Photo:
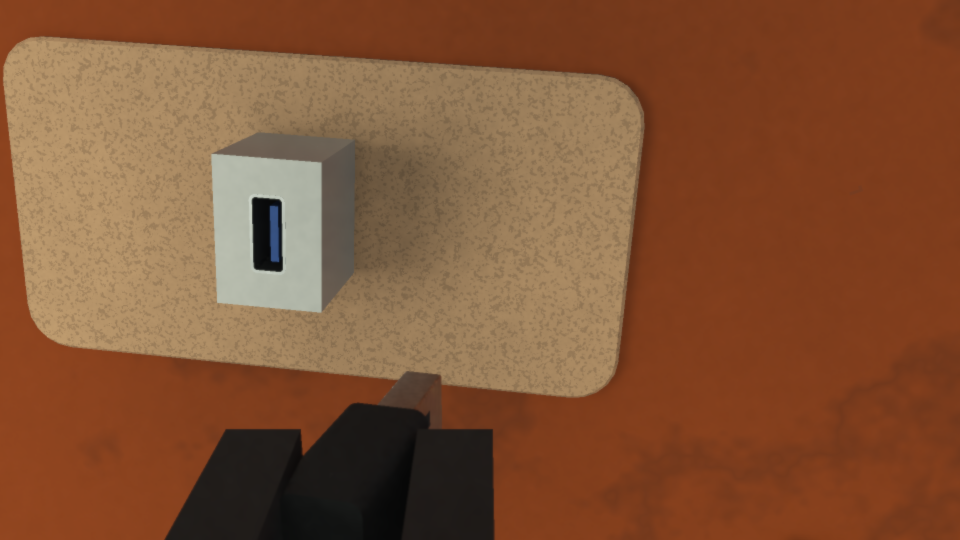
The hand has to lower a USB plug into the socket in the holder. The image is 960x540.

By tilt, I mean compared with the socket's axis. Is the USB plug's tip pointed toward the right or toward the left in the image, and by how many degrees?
Toward the right, 8°
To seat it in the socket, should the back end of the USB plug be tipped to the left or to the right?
right
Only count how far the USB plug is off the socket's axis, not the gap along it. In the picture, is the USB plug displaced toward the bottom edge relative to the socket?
Yes
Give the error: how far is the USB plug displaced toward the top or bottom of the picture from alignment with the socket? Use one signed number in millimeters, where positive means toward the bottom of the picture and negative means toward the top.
+9.4 mm
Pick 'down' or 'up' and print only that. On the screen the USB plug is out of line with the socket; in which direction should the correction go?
up
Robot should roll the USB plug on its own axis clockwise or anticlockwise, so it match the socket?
clockwise
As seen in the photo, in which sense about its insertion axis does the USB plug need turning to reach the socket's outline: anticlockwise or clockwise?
clockwise
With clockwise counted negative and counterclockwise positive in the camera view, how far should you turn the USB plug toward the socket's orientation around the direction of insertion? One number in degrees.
-3°
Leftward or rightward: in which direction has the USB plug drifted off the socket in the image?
Rightward
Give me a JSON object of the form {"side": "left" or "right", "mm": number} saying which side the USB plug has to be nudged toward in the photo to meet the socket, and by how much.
{"side": "left", "mm": 34.1}
